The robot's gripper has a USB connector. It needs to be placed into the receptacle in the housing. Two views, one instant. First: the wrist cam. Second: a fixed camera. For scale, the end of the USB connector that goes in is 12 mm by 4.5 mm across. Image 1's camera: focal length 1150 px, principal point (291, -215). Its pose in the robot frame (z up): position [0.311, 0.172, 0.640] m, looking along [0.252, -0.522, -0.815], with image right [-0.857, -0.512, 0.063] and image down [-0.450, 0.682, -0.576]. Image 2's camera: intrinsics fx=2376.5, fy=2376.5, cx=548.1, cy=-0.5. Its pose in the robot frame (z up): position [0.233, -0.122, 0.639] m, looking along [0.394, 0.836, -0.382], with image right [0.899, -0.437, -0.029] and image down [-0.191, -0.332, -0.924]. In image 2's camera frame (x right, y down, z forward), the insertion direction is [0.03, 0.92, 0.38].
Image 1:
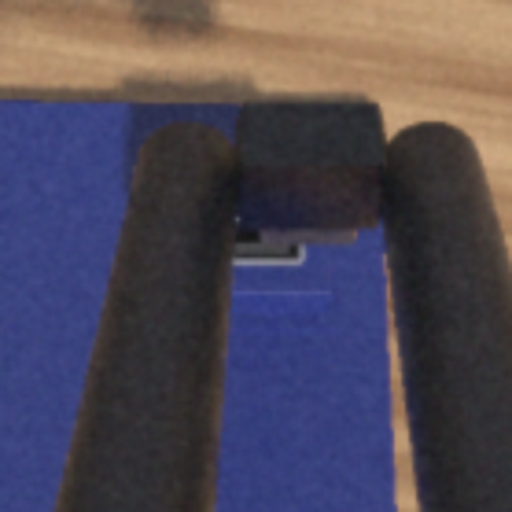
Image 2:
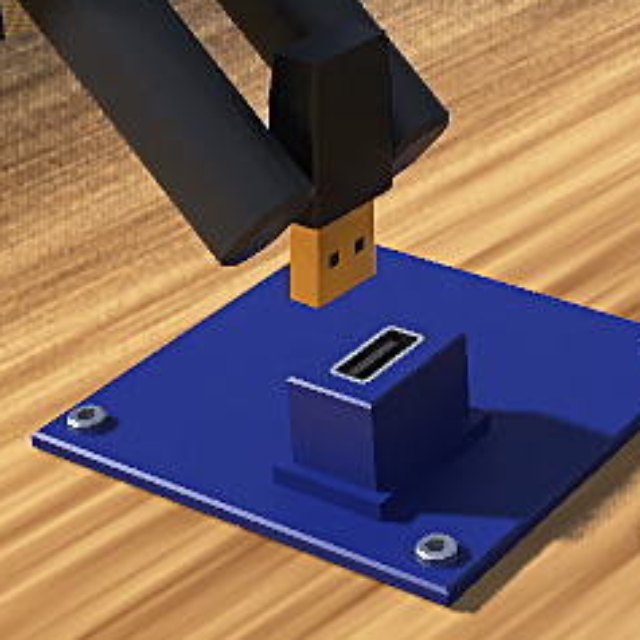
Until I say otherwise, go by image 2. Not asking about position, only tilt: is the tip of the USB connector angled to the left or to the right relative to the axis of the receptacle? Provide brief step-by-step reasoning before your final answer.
Tip at (333, 287)
30 mm back along its center line: (331, 70)
If it were straight, that would be at (317, 74)
The difference has a component of 13.7 px to the right
At about 8.12 px/mm, that's 13.7 / 8.12 = 1.7 mm
Its back end leans asin(1.7 / 30) = 3° that way, so its tip points to the left
So: left
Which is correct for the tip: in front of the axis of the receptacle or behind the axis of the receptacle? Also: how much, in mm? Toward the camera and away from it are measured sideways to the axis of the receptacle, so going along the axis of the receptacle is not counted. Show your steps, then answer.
Image 2: tip at (333, 287), receptacle at (377, 354)
Image 1: tip at (307, 226), receptacle at (253, 240)
Let g be the gap along the axis, d the offset away from image 2's camera, and s the offset to the right in image 2
s ≈ -5.1 mm
In image 2 it looks 8.9 mm out along the axis: 0.86 g + 0.51 d = 8.9
In image 1 it looks 2.5 mm out along the axis: 0.24 g - 0.71 d + 0.66 s = 2.5
Solving: g = 12.7 mm, d = -4.0 mm
So: 4.0 mm in front
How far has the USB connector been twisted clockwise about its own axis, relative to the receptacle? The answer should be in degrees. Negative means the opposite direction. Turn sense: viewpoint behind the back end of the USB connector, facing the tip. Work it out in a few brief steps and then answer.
Across its tip, its midline runs from (319, 283) to (347, 292)
Matched to the receptacle, that would run from (319, 283) to (347, 292)
So it's rolled about 0°
So: 0
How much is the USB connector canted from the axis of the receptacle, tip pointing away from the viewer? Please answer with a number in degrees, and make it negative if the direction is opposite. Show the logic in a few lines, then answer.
If it were straight, the USB connector would be seen about 61° from end-on
It's seen about 63° from end-on
Its back end leans 63 - 61 = 2° away from the viewer, so its tip points toward the viewer
So: -2
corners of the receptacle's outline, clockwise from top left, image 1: (208, 220), (299, 221), (299, 259), (207, 258)
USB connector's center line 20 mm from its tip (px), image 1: (309, 175)
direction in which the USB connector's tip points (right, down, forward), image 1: [0.00, 0.59, 0.80]
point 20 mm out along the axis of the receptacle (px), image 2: (368, 220)
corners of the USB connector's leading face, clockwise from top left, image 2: (289, 300), (348, 266), (375, 275), (317, 310)
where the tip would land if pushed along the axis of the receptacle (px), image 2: (339, 373)
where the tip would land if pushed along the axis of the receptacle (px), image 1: (300, 251)
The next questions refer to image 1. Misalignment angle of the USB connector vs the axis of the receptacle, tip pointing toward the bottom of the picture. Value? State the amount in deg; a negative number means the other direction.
1
